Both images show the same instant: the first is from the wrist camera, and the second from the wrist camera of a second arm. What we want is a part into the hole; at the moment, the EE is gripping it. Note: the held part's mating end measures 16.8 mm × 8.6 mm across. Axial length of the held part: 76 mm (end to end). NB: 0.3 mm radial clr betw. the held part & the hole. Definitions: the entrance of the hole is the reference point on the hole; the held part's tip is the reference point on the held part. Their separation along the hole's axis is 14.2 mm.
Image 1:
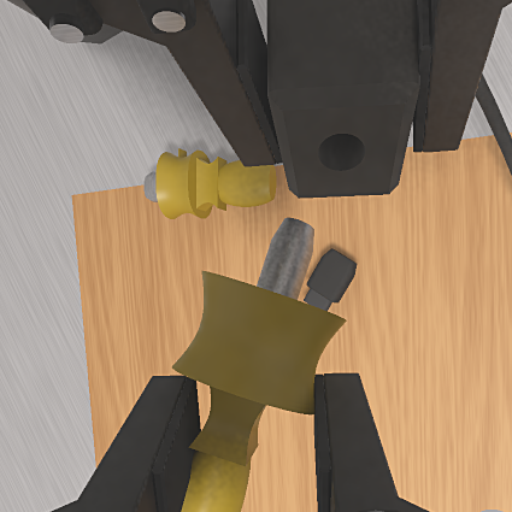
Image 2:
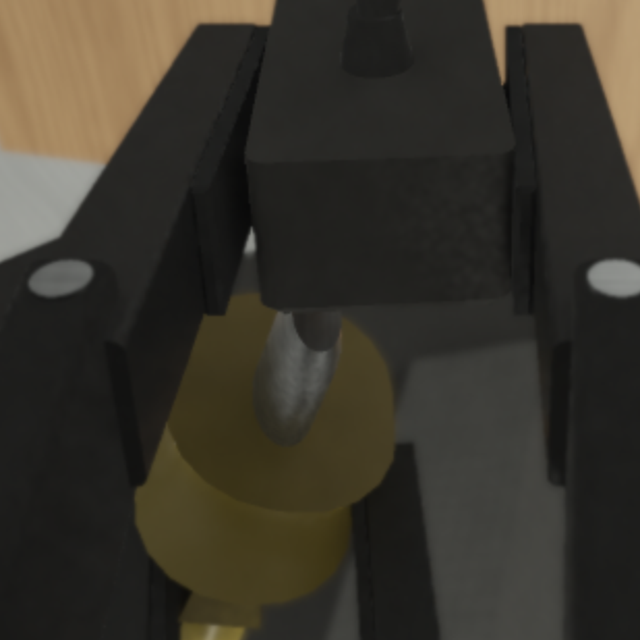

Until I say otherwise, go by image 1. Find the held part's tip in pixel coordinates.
(299, 225)

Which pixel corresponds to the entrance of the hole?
(341, 153)

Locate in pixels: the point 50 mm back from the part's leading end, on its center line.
(221, 461)

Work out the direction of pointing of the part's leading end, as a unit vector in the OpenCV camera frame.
[0.32, -0.94, -0.11]

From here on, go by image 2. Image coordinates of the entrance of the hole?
(382, 210)

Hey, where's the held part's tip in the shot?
(317, 313)

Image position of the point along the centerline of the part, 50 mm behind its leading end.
(220, 552)

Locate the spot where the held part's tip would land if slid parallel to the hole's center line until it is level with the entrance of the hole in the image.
(309, 215)

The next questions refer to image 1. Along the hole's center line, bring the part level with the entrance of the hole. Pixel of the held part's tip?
(298, 154)

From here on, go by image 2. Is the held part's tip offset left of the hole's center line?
Yes

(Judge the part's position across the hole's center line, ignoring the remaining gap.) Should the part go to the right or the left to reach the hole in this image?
The right

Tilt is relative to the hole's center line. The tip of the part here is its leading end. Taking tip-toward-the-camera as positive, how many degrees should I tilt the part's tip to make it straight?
-8 degrees

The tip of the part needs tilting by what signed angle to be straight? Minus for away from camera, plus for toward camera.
-8°

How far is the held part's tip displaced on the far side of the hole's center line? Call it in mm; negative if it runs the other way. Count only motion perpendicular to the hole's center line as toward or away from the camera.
-0.1

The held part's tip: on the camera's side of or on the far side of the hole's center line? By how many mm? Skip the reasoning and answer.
Camera's side, 0.1 mm

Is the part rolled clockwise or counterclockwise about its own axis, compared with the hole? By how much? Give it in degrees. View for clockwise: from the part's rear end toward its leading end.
Clockwise, 4 deg
